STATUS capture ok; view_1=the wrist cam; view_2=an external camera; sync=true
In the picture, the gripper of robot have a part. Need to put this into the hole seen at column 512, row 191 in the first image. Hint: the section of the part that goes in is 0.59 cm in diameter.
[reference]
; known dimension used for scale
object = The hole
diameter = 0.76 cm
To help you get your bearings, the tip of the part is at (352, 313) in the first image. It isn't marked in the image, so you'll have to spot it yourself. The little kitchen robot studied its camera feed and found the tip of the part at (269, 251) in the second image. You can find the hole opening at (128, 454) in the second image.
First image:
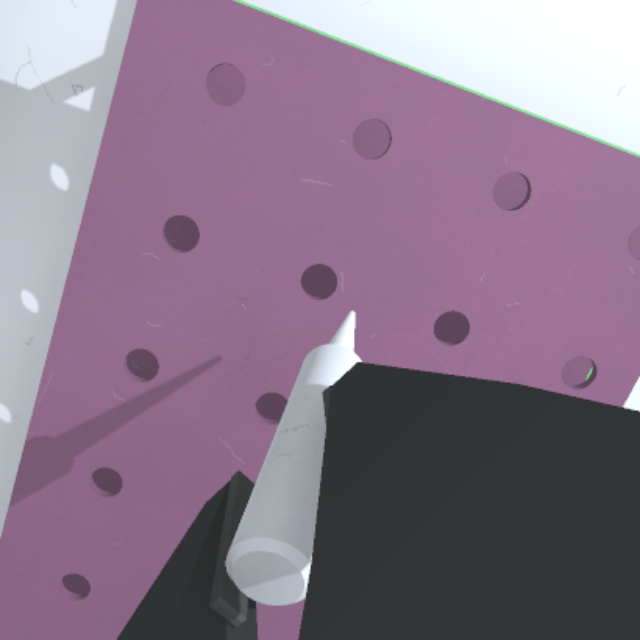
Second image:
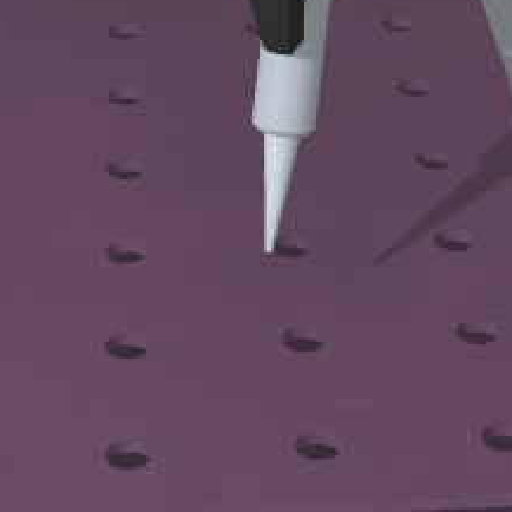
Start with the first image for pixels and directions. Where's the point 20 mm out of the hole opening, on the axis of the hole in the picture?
(544, 202)
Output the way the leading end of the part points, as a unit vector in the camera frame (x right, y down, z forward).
[0.21, -0.51, 0.84]
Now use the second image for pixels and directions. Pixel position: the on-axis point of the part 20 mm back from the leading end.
(282, 133)
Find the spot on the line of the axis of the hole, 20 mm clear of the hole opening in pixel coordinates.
(123, 348)
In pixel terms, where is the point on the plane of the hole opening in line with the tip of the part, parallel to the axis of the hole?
(269, 339)
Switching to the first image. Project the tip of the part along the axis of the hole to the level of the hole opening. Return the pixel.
(345, 292)
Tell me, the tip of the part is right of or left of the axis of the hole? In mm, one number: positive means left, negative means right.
32.3
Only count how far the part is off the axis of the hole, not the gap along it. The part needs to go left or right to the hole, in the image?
Right
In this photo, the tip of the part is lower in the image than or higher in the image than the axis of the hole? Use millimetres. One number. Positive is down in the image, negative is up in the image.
20.3
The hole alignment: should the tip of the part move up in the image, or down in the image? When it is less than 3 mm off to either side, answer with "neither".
Up
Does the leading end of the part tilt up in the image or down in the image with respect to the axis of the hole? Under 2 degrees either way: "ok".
Up
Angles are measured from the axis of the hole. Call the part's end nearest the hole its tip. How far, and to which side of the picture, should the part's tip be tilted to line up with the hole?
11.9° to the left
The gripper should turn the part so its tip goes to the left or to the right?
So the tip goes to the left.
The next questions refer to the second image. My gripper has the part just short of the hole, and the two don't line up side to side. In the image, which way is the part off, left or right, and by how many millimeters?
Right, 23.2 mm
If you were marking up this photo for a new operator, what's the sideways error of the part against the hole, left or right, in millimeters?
Right, 23.2 mm
